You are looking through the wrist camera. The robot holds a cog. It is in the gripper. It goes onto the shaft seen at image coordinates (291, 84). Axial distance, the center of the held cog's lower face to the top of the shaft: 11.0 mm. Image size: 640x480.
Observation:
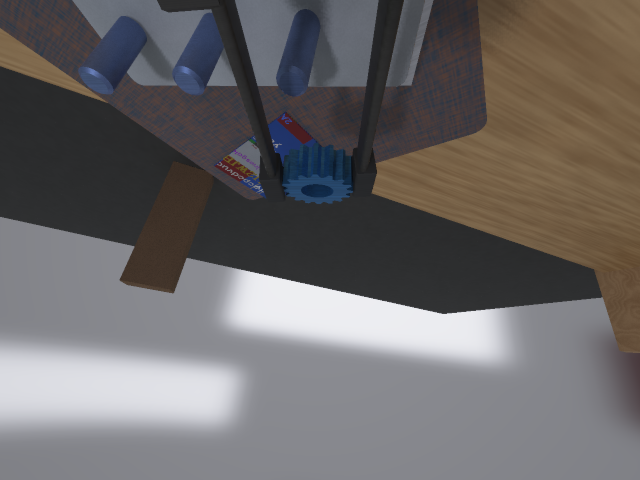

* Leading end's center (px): [318, 163]
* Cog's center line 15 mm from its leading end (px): [317, 189]
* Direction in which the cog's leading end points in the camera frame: [0.04, -0.97, 0.22]
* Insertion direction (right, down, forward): [0.13, -0.91, 0.40]
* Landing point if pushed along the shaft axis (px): [321, 147]
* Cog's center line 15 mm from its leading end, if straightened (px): [314, 186]
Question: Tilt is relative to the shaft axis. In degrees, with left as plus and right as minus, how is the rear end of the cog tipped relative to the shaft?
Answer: -7°
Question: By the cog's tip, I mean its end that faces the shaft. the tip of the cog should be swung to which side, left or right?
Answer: right
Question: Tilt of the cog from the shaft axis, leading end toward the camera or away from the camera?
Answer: Toward
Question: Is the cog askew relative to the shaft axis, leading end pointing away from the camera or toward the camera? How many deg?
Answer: Toward, 10 degrees
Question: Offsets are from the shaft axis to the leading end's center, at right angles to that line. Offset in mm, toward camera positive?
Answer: -32.0 mm
